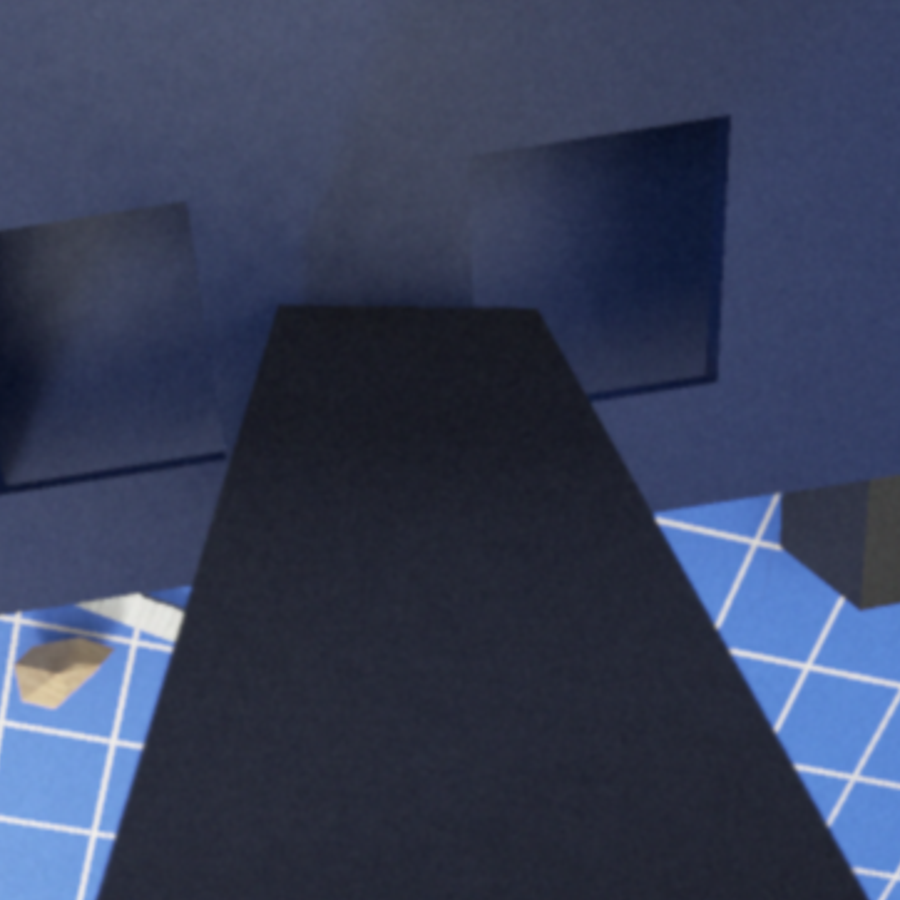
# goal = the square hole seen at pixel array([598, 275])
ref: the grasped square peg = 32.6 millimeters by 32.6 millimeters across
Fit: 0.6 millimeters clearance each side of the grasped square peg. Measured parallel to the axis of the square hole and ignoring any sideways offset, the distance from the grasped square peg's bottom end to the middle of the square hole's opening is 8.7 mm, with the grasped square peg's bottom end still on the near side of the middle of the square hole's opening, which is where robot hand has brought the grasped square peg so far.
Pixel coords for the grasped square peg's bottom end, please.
[399, 433]
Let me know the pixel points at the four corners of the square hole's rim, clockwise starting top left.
[466, 156], [731, 114], [717, 382], [479, 420]
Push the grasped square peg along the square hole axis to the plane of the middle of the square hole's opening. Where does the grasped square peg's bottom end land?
[388, 416]
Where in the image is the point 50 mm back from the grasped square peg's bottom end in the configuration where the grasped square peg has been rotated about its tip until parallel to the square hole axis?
[488, 573]
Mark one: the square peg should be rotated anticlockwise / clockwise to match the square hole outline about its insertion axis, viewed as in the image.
anticlockwise
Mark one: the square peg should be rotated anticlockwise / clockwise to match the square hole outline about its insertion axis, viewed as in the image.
anticlockwise
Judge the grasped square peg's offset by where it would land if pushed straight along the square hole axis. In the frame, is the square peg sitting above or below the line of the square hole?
Below
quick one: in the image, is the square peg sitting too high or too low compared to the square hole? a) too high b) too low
b
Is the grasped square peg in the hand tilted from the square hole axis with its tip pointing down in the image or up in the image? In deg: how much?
Up, 1°
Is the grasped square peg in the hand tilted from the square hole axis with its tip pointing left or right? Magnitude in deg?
Right, 9°
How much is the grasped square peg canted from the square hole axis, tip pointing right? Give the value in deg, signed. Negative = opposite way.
9
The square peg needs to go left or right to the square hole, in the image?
Right
